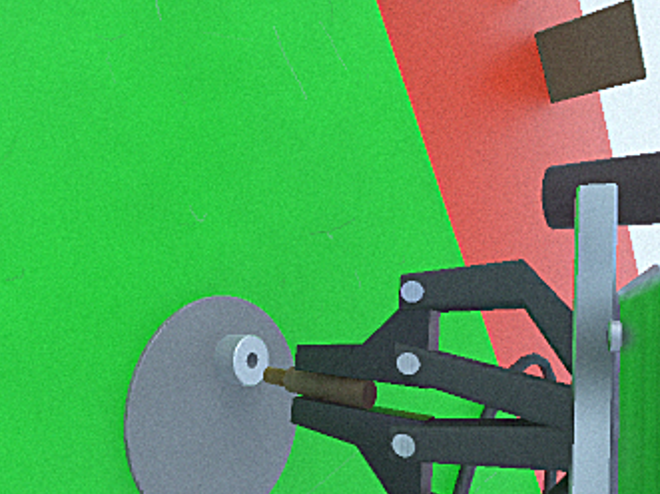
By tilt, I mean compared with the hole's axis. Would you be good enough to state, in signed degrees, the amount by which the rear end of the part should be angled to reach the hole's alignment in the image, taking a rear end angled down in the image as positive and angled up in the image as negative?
-3.0°

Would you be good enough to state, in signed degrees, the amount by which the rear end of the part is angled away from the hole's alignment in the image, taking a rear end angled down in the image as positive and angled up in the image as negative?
+3.0°

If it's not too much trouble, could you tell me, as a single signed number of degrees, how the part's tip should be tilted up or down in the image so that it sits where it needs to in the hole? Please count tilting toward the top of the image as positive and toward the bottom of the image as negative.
-3.0°

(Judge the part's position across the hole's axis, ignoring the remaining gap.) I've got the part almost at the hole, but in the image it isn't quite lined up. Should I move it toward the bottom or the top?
top

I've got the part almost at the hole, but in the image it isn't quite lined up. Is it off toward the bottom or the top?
bottom

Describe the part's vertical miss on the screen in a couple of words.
Too far down

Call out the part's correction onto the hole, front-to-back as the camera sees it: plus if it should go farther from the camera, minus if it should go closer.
+6 mm

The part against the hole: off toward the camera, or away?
toward the camera

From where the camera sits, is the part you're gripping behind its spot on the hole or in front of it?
In front
